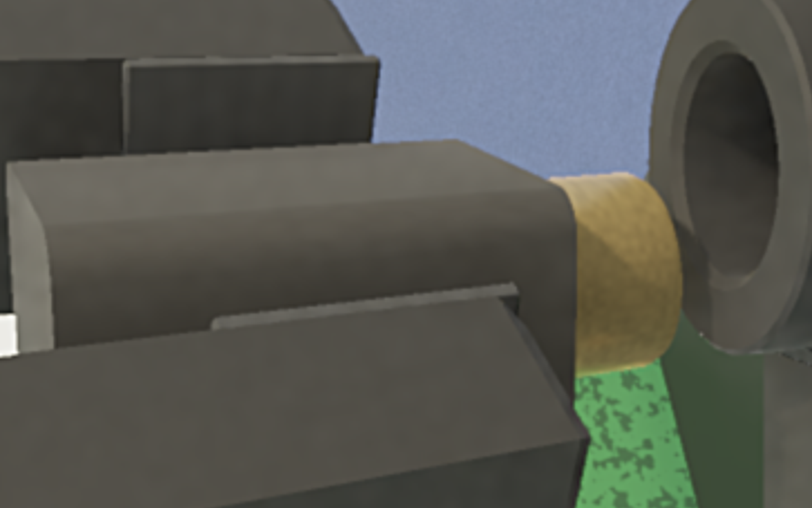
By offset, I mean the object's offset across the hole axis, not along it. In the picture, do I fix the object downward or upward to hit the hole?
Fix it upward in the picture.
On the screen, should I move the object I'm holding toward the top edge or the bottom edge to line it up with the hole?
top
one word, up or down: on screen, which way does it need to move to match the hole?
up
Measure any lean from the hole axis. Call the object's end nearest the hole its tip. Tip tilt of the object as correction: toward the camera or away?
As correction, the tip should be tilted 3.5° toward the camera.
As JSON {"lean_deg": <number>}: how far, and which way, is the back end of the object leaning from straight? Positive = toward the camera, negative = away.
{"lean_deg": 3.5}
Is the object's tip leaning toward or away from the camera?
It's leaning away from the camera.
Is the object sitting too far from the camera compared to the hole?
Yes
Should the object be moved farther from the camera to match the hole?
No
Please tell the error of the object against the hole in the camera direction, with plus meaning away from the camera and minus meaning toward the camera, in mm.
+8.0 mm
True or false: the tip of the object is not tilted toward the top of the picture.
False
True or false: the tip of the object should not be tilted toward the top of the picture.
True
